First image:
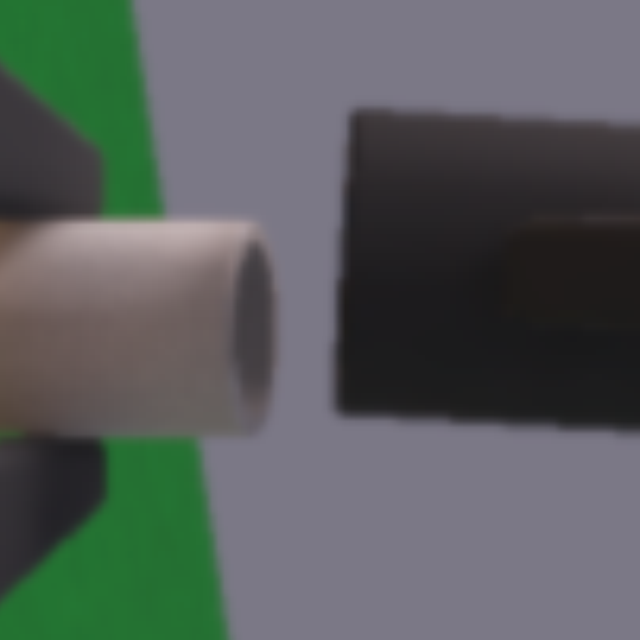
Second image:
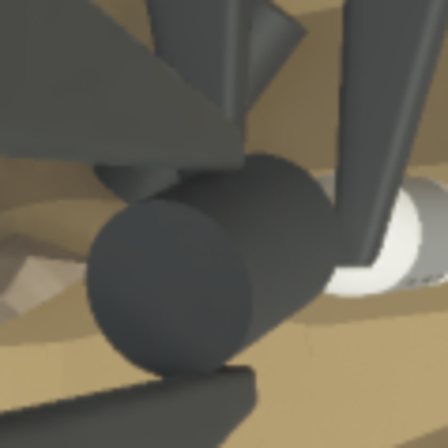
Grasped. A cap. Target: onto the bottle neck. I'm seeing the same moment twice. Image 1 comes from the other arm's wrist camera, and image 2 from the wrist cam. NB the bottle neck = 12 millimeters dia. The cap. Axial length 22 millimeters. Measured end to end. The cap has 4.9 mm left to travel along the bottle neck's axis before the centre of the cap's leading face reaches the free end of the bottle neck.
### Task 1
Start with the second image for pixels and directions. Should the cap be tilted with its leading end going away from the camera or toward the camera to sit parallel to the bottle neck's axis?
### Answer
away

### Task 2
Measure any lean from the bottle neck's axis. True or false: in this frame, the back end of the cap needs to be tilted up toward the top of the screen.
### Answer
True

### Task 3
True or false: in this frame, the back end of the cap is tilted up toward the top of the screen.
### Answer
False

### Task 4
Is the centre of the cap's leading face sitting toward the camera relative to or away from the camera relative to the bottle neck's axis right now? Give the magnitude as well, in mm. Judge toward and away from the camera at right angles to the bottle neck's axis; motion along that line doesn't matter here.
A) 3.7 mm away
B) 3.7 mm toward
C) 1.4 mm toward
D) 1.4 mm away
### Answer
B

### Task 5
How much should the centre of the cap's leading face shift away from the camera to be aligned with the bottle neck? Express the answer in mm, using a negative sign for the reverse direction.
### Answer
3.7
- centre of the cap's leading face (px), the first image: (341, 261)
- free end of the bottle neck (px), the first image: (256, 329)
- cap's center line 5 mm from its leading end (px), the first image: (433, 267)
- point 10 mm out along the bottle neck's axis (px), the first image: (434, 329)
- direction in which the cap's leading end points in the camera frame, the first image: [-1.00, -0.06, 0.00]
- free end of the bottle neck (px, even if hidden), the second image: (248, 235)
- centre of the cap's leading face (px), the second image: (265, 233)
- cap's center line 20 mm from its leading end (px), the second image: (178, 284)
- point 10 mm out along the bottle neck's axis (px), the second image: (212, 235)
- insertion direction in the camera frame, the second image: [0.31, -0.03, 0.95]
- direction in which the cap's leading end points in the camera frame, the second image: [0.36, -0.26, 0.89]
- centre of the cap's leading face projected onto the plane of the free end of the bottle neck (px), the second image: (281, 233)
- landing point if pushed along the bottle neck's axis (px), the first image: (254, 262)

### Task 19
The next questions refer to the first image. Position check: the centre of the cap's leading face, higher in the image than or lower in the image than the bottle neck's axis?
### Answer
higher

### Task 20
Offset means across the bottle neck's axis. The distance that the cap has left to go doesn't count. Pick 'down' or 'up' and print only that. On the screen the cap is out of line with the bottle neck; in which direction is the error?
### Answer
up
